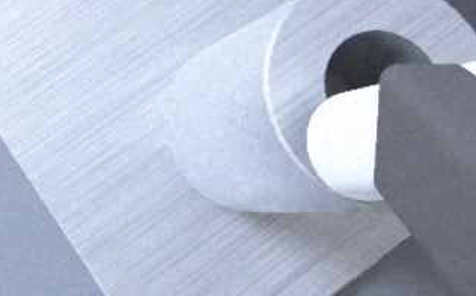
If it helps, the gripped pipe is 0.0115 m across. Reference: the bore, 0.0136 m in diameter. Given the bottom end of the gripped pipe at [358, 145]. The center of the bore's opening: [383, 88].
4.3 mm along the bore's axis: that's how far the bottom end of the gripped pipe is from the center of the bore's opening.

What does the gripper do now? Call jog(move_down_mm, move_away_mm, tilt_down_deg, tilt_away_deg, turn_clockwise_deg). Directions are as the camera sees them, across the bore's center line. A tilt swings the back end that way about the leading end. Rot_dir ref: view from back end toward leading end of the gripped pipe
jog(-5.4, 6.4, -1, -3, 0)
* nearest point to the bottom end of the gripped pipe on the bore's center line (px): [398, 84]
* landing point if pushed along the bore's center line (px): [344, 147]
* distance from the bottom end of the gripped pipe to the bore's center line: 8.4 mm
